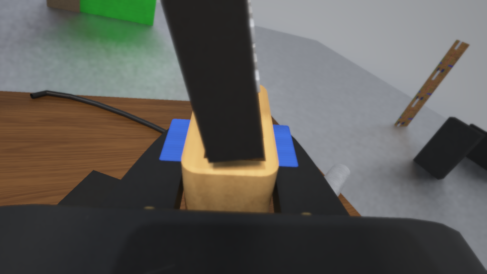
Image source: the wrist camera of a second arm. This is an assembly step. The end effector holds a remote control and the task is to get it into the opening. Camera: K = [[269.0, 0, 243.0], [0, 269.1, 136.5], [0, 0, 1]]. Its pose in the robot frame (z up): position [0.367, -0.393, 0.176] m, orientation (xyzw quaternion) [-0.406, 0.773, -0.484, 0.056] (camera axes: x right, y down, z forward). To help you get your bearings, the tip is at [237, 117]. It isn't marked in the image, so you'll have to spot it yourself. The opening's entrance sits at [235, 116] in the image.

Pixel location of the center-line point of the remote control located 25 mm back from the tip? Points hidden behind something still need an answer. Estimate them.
[223, 37]

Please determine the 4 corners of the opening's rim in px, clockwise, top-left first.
[214, 85], [257, 88], [266, 161], [203, 158]

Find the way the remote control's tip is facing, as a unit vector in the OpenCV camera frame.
[0.13, 0.77, 0.63]

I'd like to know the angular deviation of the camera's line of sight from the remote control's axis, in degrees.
55 degrees

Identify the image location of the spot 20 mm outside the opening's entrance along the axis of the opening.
[239, 62]

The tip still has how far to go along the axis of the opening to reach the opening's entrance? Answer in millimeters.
6 mm

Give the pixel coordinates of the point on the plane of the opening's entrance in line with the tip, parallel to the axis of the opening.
[235, 131]

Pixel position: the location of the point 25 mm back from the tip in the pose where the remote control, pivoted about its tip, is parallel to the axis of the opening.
[243, 36]

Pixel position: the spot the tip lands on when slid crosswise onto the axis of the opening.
[236, 102]

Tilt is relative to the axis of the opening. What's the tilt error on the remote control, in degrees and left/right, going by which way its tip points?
12° right

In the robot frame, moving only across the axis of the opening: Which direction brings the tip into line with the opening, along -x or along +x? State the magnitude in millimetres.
+x, 7 mm

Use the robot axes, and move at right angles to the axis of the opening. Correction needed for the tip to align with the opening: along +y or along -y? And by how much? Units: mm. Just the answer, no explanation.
-y, 6 mm

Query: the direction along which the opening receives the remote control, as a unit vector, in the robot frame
[-0.09, -0.23, -0.97]

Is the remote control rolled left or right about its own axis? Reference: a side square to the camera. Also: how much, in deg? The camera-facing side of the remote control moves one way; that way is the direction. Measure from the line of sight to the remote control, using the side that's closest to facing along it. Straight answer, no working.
left, 6 degrees

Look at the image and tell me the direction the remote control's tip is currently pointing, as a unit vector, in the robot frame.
[-0.22, -0.38, -0.90]

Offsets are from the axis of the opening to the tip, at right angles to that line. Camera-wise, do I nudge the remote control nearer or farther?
farther

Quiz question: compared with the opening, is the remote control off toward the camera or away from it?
Toward it

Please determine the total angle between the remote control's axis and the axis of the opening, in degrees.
12 degrees
